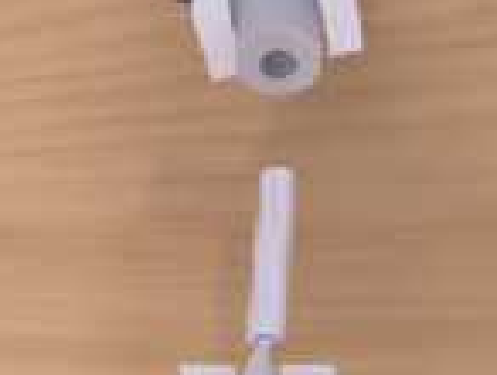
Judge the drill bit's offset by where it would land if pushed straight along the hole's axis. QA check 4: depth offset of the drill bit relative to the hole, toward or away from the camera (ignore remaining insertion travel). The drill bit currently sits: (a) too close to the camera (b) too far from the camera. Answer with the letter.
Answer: b

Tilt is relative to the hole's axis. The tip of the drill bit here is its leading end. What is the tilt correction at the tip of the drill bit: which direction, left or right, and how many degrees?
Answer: Left, 4°

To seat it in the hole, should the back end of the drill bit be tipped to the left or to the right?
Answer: right
